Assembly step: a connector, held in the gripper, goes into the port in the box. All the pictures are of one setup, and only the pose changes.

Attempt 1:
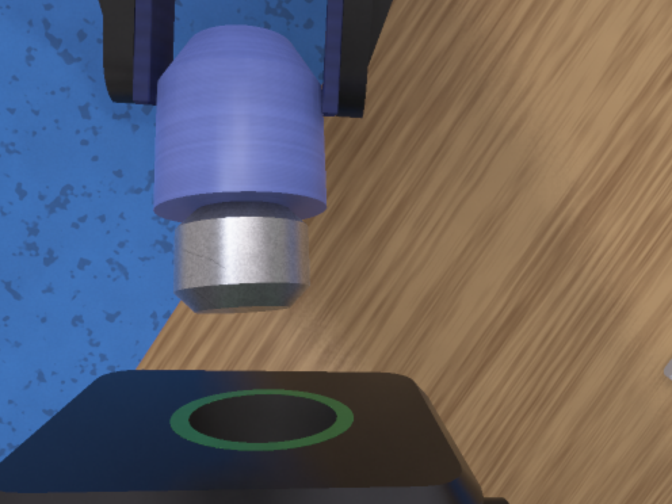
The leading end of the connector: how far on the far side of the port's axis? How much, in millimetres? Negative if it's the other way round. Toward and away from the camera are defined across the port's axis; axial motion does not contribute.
4.2

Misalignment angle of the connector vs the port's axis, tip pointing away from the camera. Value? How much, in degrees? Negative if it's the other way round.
-13.5

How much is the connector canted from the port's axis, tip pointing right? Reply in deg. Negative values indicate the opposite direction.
4.1

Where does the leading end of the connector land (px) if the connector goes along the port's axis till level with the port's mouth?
x=237, y=406

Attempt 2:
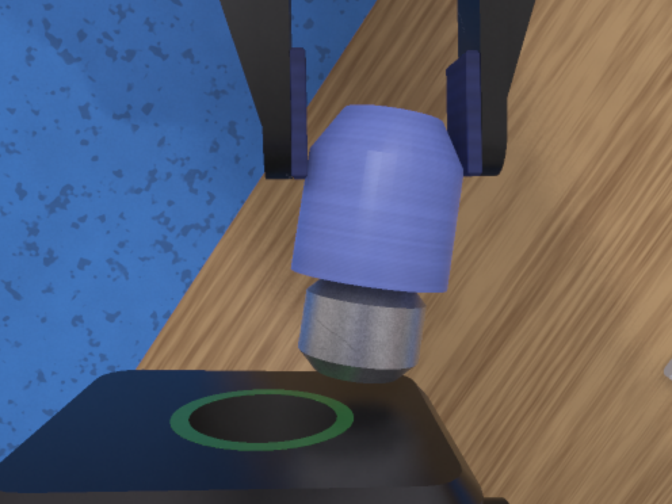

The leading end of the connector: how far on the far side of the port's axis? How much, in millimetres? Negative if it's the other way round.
10.3

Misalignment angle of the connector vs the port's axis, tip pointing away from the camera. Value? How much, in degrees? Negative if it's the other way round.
-1.3

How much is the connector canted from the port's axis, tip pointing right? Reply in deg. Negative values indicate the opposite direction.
-5.4

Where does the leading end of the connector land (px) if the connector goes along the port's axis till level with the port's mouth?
x=354, y=393

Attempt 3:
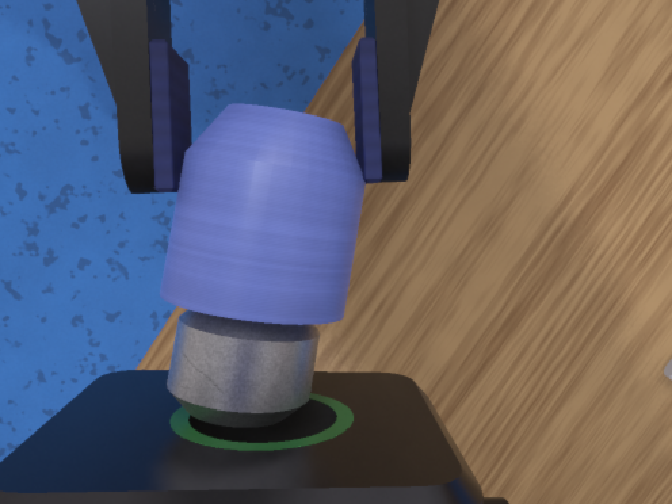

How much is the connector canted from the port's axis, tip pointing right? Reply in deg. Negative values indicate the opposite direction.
-6.2

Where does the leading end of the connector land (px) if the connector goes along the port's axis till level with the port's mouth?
x=236, y=416

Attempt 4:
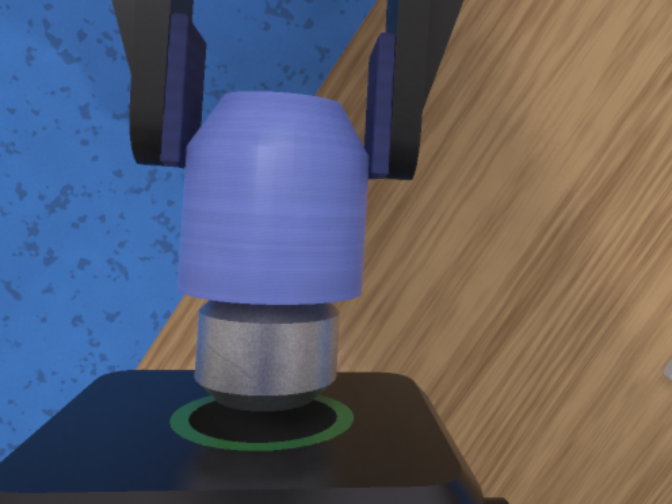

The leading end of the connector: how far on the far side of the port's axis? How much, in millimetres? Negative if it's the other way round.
0.0

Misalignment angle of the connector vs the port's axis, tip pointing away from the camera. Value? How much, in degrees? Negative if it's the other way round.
0.0

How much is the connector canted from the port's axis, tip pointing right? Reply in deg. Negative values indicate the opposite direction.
0.0

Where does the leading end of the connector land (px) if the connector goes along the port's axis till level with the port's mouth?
x=264, y=416

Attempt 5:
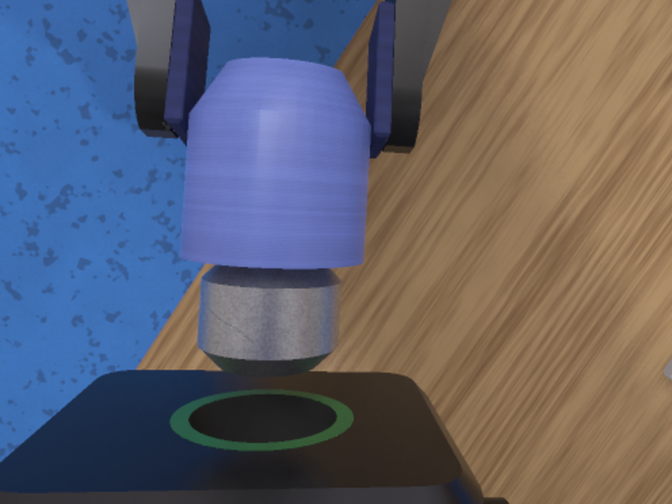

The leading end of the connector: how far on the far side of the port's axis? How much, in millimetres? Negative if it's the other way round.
0.1

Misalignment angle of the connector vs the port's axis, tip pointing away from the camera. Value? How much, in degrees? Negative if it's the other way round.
0.1

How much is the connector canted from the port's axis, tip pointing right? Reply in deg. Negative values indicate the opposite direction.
0.0

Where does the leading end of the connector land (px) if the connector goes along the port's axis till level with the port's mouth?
x=264, y=415

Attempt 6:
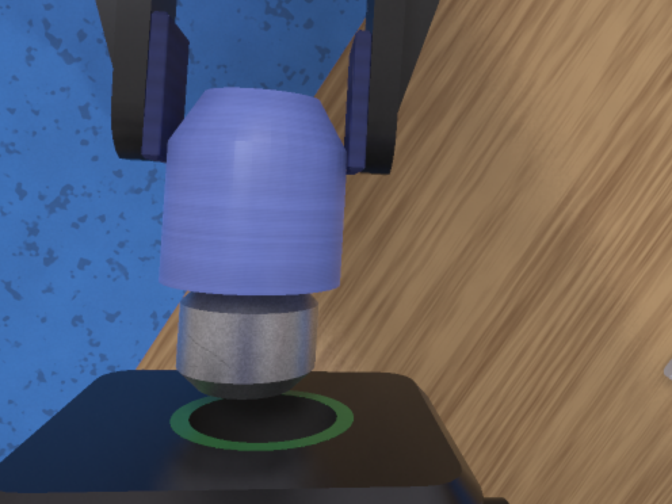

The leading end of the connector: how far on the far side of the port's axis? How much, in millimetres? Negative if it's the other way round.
2.9

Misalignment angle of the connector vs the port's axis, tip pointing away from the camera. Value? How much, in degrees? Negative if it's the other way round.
0.4

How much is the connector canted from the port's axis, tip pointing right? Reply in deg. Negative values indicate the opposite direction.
0.0

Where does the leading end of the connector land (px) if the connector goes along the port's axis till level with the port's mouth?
x=244, y=409

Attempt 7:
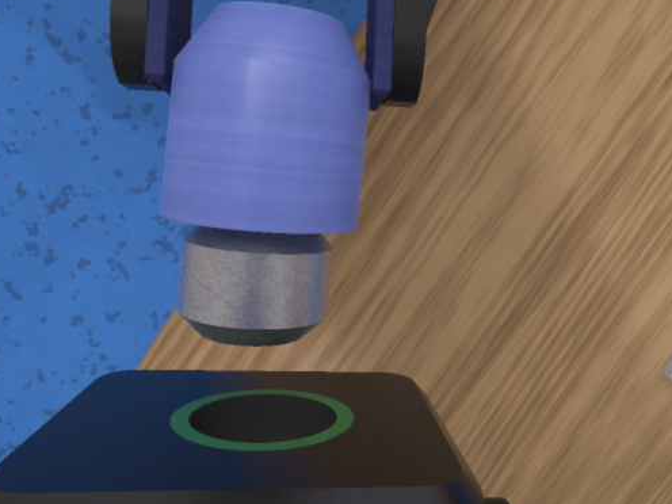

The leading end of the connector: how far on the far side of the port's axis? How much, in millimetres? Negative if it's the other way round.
-4.8

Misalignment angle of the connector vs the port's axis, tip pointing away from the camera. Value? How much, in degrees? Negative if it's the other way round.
3.5

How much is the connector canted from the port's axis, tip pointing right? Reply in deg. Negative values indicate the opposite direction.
-1.7

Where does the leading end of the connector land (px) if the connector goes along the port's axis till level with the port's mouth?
x=245, y=429

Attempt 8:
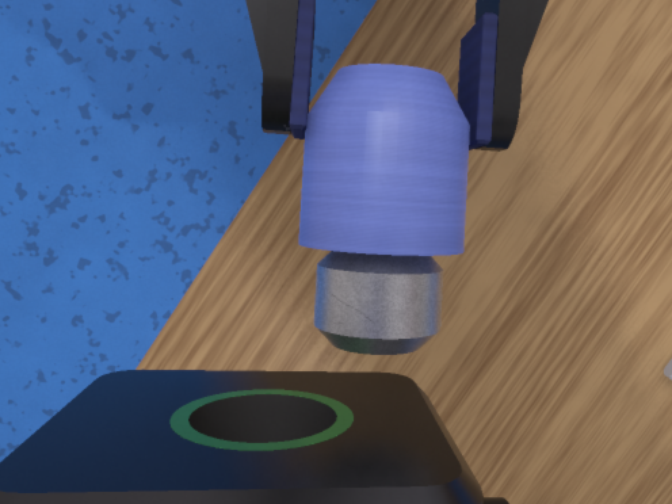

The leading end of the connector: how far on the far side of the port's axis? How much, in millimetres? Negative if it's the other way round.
6.0

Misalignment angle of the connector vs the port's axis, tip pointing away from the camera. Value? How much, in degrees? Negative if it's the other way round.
0.0

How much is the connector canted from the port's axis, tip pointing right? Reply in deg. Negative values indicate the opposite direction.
0.0

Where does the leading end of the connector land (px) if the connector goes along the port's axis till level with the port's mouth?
x=373, y=403
